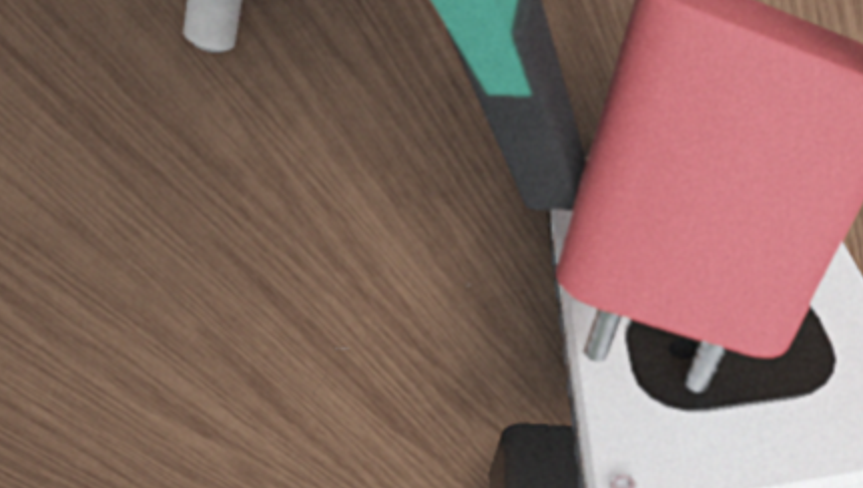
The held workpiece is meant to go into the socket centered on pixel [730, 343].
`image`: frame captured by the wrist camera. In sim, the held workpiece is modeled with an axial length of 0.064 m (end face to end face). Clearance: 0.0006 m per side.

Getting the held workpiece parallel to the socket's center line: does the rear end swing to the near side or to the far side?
Near side

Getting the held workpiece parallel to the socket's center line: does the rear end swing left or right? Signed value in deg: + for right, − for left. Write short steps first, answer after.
Leading end at (645, 371)
50 mm back along its center line: (746, 117)
If it were straight, that would be at (646, 121)
The difference has a component of 98.7 px right
At about 7.11 px/mm, that's 98.7 / 7.11 = 13.9 mm
Its rear end leans asin(13.9 / 50) = 16° that way, so its leading end points left
Final answer: -16

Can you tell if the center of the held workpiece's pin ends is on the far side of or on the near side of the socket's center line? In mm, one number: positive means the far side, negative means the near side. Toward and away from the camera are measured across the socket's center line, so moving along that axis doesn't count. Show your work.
Leading end at (645, 371), socket at (730, 343)
Gap along the axis ≈ 4.3 mm
Pushed straight in, it lands at (645, 386)
Its miss has a component of 48.7 px to the near side
Scale that way ≈ 3.86 px/mm
Offset = 48.7 / 3.86 = 12.6 mm
Final answer: -12.6

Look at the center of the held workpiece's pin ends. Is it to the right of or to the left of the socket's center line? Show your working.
Leading end at (645, 371), socket at (730, 343)
Gap along the axis ≈ 4.3 mm
Pushed straight in, it lands at (645, 386)
Its miss has a component of 81.6 px left
Scale that way ≈ 5.25 px/mm
Offset = 81.6 / 5.25 = 15.5 mm
Final answer: Left

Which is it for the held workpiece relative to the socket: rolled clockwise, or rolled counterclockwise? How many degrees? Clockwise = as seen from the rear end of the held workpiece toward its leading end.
Clockwise, 16 degrees

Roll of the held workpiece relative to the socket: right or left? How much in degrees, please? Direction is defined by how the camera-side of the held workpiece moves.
Left, 16 degrees

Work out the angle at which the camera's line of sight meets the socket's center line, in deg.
45 degrees

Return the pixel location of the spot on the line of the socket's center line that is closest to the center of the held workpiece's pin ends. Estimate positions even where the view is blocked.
(732, 327)
